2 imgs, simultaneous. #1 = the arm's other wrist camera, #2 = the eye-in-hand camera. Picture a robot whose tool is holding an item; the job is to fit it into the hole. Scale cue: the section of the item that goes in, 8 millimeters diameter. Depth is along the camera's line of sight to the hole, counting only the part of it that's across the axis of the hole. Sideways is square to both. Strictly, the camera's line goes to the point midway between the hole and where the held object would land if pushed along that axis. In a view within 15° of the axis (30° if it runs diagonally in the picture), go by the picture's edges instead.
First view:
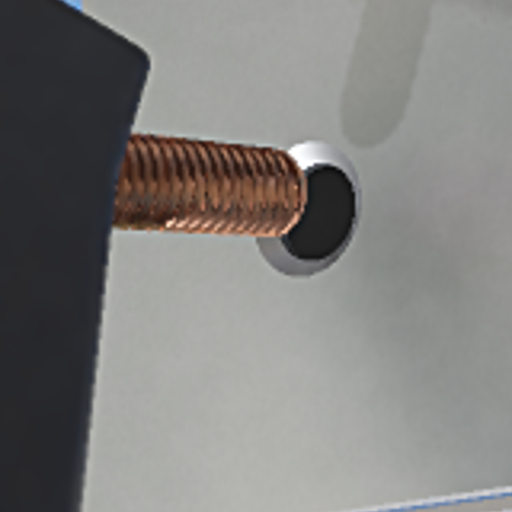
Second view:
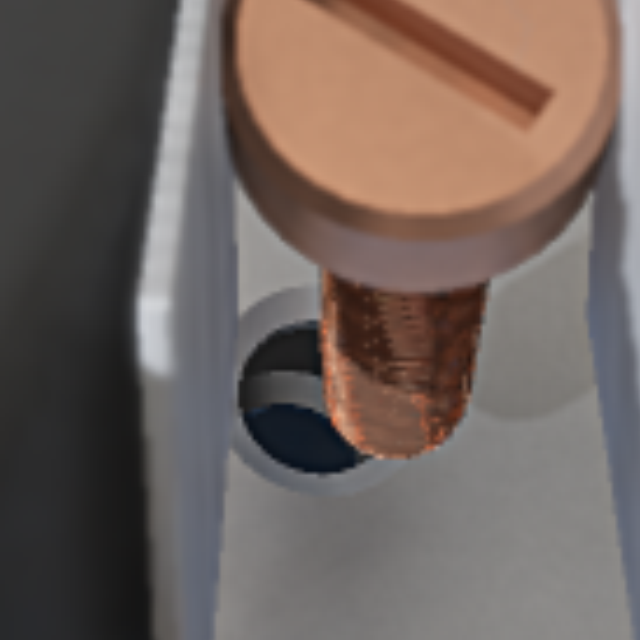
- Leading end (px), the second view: [396, 391]
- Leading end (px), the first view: [275, 193]
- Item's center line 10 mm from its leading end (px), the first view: [192, 186]
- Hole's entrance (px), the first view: [306, 208]

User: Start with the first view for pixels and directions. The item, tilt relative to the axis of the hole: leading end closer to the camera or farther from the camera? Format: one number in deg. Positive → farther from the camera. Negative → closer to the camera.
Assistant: -2.1

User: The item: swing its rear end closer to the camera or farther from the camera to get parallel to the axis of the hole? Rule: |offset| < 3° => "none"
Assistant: none
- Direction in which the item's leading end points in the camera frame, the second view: [-0.01, 0.35, 0.94]

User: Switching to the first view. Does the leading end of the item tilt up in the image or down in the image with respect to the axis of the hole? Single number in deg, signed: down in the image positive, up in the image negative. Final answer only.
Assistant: -8.2
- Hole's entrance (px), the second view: [321, 388]
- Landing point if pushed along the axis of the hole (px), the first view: [341, 212]
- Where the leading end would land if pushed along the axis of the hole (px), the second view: [368, 444]
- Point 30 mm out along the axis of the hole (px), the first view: [76, 140]
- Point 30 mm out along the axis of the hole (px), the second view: [407, 187]
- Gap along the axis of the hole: 9.6 mm

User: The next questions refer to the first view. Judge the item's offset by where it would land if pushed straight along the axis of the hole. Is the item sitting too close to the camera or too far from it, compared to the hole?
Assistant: Too close

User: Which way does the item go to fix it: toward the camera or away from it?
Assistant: Away from the camera, 4.1 mm.

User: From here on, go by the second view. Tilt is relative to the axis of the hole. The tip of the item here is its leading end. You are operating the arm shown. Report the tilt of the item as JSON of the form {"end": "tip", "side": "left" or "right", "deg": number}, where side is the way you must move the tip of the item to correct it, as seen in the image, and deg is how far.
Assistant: {"end": "tip", "side": "left", "deg": 6.3}

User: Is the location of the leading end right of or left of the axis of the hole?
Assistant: Right

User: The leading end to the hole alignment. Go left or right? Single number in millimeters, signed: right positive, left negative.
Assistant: -3.8
